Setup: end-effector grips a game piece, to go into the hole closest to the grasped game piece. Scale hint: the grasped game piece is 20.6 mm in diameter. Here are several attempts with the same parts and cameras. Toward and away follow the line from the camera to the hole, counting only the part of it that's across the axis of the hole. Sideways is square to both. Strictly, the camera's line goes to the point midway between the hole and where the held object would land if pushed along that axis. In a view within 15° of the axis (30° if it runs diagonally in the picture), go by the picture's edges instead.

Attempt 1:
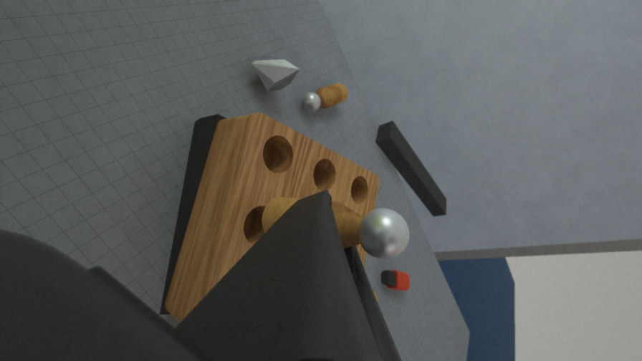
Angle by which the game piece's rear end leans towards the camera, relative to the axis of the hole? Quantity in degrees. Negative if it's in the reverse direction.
-3
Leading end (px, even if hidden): (278, 218)
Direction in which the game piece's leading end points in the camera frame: [-0.77, -0.02, 0.63]
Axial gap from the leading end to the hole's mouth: 18.8 mm

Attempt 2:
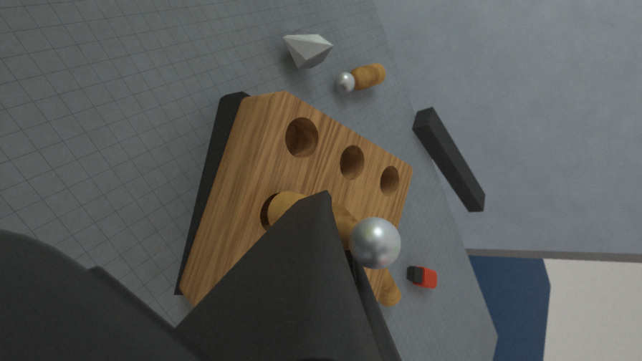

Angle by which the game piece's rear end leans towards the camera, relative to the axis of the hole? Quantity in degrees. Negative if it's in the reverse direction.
0
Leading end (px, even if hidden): (285, 211)
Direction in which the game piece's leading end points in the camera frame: [-0.66, -0.12, 0.74]
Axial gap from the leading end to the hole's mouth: 2.9 mm

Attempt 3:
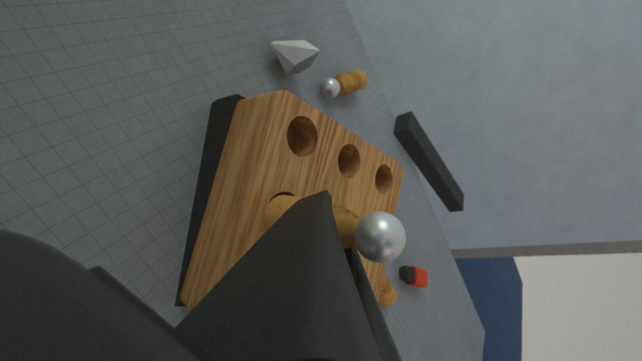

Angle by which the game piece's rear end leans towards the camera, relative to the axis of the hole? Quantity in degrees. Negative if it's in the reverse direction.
0
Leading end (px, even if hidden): (281, 215)
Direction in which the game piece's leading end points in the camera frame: [-0.72, -0.06, 0.69]
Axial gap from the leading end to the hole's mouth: 0.1 mm

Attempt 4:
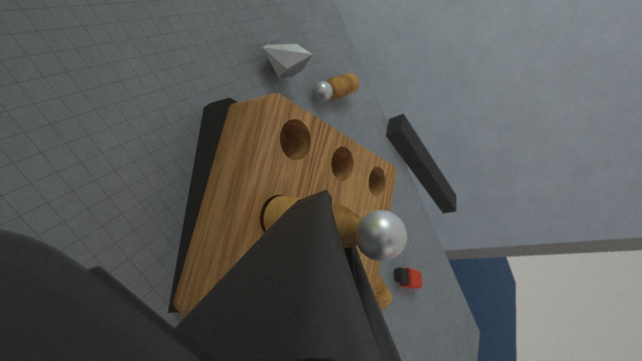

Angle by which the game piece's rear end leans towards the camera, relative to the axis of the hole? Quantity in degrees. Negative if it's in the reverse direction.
0
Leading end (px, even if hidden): (280, 216)
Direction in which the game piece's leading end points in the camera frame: [-0.74, -0.04, 0.67]
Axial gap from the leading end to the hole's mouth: 2.1 mm

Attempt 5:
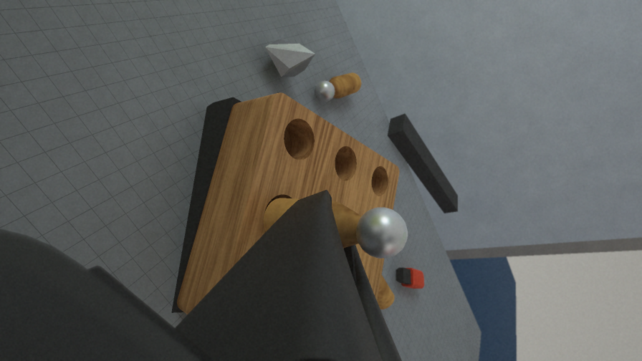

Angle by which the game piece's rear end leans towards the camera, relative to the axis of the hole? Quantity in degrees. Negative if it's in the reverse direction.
0
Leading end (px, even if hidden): (279, 218)
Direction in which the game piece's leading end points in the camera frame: [-0.75, 0.00, 0.66]
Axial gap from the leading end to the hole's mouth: 0.5 mm

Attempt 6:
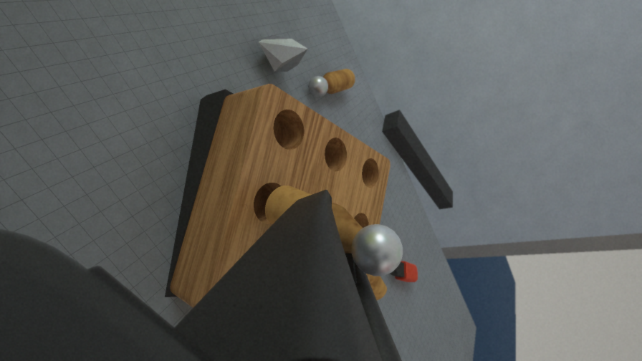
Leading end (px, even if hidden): (282, 205)
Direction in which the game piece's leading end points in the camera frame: [-0.70, -0.23, 0.68]
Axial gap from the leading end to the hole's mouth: 8.6 mm

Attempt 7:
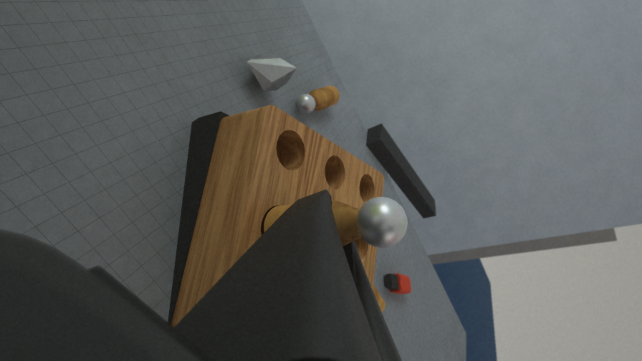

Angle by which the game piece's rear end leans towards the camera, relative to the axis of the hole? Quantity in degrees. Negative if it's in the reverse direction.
5
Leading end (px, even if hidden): (280, 226)
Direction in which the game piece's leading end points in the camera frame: [-0.74, 0.13, 0.66]
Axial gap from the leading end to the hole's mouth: 2.2 mm

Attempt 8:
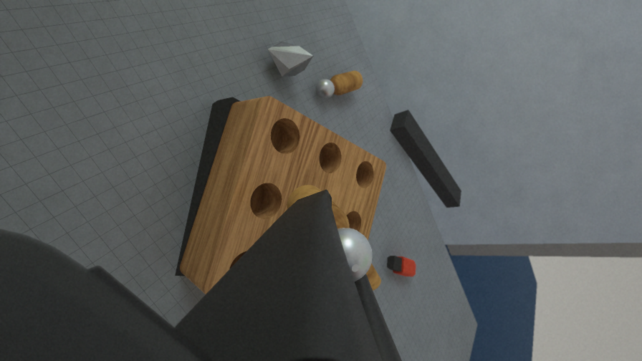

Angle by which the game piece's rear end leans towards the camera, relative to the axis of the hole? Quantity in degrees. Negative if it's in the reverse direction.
23
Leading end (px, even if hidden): (306, 203)
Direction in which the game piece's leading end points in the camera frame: [-0.30, -0.24, 0.92]
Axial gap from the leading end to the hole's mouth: 31.3 mm
